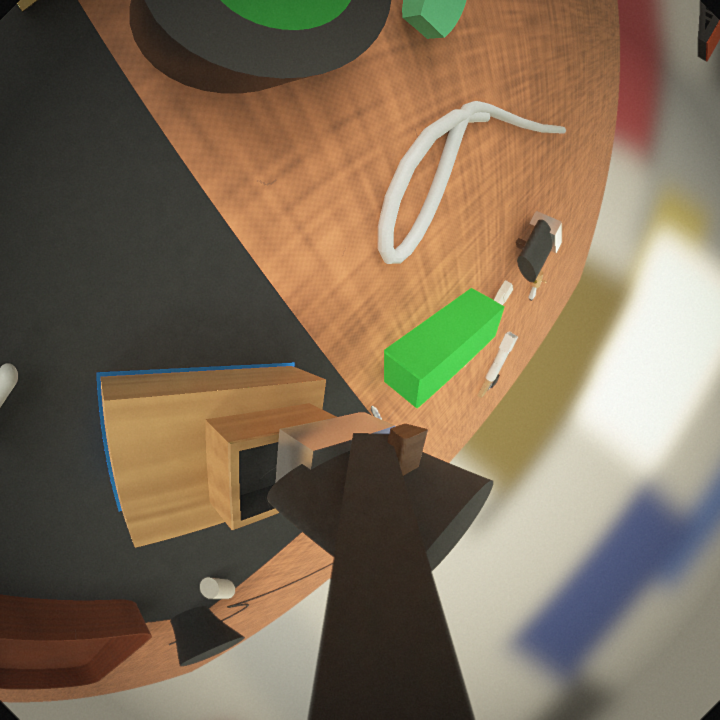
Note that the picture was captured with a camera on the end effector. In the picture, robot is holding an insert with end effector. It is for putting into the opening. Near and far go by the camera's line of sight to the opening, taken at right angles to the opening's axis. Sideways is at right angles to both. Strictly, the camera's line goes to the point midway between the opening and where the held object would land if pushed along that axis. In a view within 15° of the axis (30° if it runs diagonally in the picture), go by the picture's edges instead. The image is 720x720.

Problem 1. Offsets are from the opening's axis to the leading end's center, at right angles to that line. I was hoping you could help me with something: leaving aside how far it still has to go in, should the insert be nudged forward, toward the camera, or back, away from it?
forward

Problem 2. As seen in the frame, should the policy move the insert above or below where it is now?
Below

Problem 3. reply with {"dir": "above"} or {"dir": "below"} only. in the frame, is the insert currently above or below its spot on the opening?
{"dir": "above"}

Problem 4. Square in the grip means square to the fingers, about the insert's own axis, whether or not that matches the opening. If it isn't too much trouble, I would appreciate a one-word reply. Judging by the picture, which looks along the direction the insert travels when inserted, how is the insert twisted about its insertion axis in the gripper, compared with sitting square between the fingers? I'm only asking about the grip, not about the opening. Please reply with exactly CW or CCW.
CW

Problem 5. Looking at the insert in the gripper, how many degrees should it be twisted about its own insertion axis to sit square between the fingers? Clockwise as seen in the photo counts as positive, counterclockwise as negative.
-13°

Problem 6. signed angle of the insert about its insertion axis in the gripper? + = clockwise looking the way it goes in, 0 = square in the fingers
+13°
